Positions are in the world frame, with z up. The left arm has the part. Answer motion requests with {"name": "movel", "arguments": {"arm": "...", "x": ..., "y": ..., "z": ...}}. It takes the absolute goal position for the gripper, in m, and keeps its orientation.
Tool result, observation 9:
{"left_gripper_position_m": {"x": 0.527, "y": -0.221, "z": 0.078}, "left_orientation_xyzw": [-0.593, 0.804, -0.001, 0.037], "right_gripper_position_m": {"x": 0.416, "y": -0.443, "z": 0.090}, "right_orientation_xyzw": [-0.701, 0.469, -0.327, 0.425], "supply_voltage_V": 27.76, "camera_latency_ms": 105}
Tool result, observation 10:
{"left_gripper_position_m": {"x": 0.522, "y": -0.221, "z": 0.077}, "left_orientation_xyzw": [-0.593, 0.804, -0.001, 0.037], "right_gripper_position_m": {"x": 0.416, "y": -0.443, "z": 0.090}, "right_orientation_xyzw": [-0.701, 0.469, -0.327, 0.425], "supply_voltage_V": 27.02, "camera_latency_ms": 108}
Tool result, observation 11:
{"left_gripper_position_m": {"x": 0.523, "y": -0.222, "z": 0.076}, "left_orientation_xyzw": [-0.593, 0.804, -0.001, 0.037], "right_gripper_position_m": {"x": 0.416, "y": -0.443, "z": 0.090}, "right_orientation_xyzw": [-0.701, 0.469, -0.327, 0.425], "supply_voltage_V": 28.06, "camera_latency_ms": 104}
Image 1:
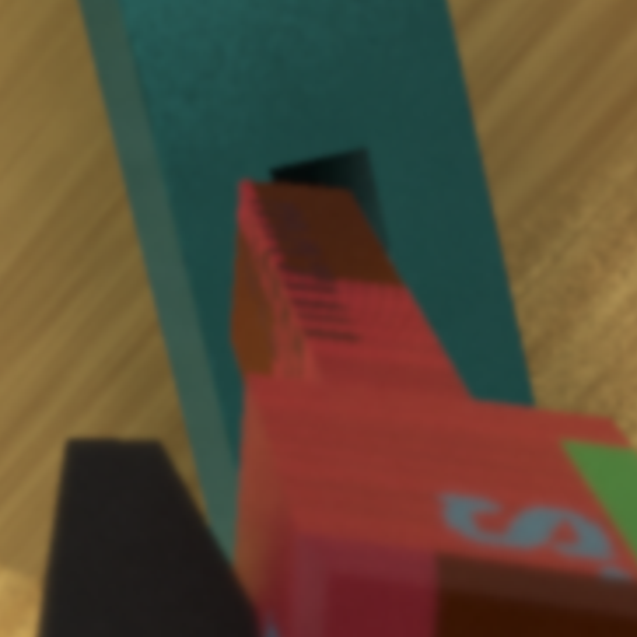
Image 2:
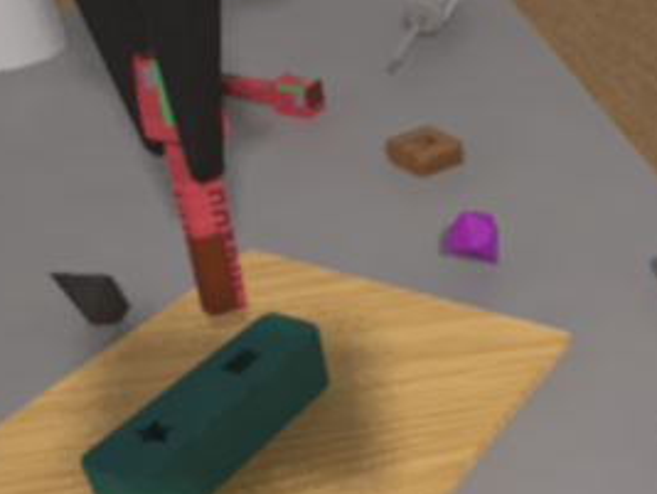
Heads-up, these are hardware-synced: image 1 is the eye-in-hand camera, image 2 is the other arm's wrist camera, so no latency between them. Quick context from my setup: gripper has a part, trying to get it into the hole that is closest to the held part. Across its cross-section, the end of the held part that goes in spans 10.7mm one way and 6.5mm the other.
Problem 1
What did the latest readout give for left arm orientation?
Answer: [-0.593, 0.804, -0.001, 0.037]
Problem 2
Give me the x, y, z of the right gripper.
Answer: {"x": 0.416, "y": -0.443, "z": 0.090}
